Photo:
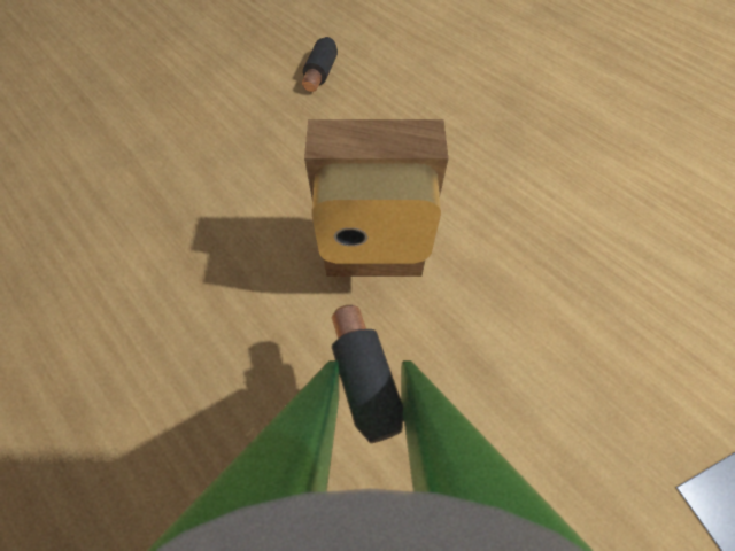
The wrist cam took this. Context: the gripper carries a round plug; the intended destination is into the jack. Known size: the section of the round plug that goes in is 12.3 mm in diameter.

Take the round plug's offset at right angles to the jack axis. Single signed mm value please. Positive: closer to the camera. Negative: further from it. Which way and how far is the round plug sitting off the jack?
-9.7
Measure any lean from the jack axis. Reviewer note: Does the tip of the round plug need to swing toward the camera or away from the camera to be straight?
The tip needs to swing 2° toward the camera.
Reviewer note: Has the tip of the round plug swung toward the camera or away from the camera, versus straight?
The tip has swung 2° away from the camera.
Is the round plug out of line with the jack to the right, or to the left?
left
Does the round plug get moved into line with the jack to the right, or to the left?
right
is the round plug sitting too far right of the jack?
no
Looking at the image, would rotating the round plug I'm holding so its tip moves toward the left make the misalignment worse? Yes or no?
Yes
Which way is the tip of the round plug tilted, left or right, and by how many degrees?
Left, 18 degrees
